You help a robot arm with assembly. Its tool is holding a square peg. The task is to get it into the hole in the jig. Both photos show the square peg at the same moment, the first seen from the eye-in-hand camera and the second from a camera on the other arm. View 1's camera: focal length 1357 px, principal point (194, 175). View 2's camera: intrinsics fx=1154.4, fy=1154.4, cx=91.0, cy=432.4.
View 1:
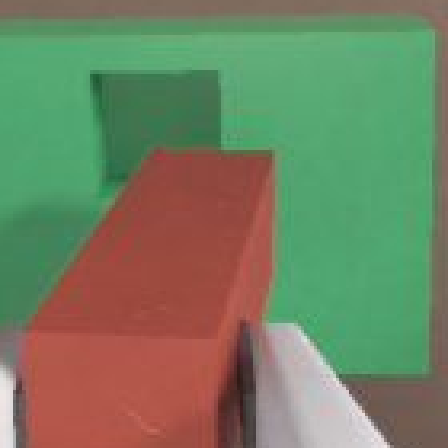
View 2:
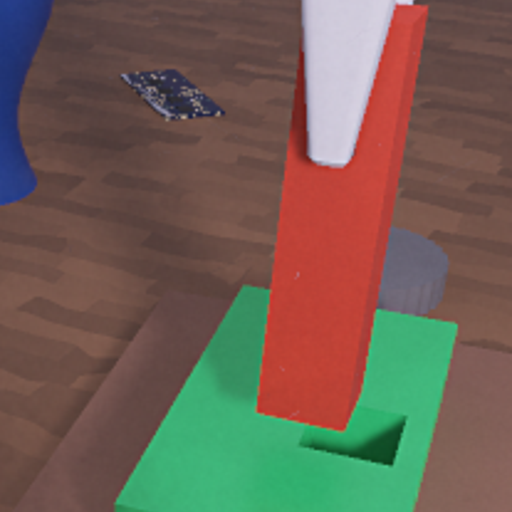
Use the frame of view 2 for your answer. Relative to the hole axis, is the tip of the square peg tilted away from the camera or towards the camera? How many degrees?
4.7 degrees towards
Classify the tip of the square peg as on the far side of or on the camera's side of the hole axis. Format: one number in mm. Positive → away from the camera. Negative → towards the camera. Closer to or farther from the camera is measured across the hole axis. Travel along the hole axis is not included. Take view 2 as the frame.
-9.4
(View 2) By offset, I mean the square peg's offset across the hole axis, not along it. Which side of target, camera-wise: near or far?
Near.
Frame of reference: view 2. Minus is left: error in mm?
-11.8 mm
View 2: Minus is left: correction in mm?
11.8 mm
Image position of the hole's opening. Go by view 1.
(156, 135)
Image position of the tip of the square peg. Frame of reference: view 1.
(213, 209)
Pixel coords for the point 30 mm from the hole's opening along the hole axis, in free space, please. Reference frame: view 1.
(142, 173)
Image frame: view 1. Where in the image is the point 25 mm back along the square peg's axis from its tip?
(195, 250)
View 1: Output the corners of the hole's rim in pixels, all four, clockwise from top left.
(89, 72), (219, 70), (221, 197), (94, 199)
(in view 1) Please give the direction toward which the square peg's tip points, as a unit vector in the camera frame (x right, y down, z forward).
[0.13, -0.24, 0.96]
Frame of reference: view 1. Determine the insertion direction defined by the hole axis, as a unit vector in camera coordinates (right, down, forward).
[0.05, -0.23, 0.97]
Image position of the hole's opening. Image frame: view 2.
(353, 430)
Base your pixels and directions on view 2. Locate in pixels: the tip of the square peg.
(309, 402)
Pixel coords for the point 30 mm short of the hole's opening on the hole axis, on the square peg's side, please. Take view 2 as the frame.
(370, 329)
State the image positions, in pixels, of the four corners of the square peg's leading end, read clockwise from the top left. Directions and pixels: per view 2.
(277, 374), (361, 392), (344, 432), (255, 412)
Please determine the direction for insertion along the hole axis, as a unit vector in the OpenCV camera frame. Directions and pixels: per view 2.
[-0.01, 0.82, 0.58]
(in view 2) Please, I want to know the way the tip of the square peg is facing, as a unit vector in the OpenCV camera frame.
[-0.03, 0.86, 0.51]
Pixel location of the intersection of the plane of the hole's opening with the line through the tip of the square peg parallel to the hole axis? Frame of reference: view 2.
(303, 444)
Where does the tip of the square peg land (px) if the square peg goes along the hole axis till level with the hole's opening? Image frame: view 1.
(215, 191)
